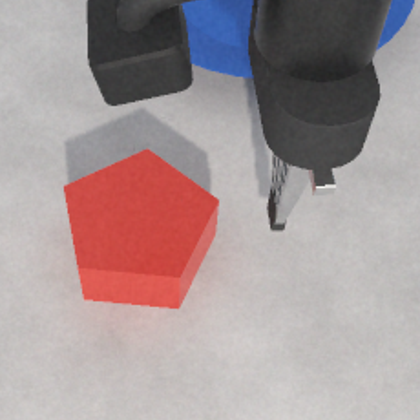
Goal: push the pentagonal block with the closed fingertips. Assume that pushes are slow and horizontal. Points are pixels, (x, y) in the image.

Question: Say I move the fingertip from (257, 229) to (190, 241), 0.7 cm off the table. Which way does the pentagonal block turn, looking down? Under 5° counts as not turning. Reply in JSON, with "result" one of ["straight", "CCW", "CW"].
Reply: {"result": "straight"}
